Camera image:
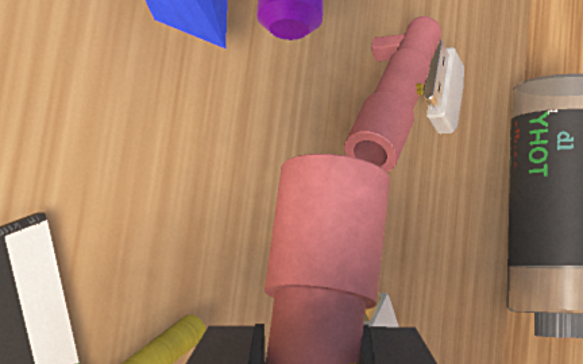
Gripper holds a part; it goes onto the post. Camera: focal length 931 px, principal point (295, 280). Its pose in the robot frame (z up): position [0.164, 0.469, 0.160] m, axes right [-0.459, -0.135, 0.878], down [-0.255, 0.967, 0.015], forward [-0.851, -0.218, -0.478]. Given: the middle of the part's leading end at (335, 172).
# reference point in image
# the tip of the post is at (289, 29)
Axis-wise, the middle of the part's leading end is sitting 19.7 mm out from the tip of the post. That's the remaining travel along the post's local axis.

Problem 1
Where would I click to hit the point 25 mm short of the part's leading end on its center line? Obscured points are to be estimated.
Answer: (316, 328)

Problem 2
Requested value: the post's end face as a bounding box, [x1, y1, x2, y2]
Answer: [269, 19, 309, 40]

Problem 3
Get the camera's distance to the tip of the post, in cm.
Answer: 14.8 cm

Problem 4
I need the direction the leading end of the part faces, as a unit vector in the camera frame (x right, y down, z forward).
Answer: [0.13, -0.97, 0.21]

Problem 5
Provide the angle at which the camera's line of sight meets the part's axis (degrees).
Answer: 71°

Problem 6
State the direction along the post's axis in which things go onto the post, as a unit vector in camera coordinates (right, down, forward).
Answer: [0.04, -0.96, 0.27]

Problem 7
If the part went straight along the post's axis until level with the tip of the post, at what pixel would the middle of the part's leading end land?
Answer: (339, 59)

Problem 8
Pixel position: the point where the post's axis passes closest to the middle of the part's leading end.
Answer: (283, 148)

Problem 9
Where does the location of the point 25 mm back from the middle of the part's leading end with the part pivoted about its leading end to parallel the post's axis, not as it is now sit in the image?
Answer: (330, 328)

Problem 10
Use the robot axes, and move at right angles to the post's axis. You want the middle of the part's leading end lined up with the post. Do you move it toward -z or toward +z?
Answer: -z

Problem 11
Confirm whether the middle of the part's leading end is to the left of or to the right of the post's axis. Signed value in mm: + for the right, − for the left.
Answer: 8.2

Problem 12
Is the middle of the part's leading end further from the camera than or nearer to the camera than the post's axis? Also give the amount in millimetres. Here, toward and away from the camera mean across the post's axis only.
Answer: Further, 8.7 mm

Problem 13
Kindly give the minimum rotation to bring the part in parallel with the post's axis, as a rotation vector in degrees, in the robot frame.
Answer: [6, 0, -1]

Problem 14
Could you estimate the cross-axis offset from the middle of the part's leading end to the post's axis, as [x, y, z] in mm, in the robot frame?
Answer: [11.5, 0.3, -3.2]

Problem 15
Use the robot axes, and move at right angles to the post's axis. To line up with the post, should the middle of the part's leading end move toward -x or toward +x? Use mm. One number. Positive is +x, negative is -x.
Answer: 11.5

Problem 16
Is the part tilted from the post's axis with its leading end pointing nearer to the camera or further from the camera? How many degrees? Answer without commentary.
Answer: Nearer, 3°

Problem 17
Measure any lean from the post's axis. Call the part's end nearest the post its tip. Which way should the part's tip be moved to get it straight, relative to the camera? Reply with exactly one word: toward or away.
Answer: away
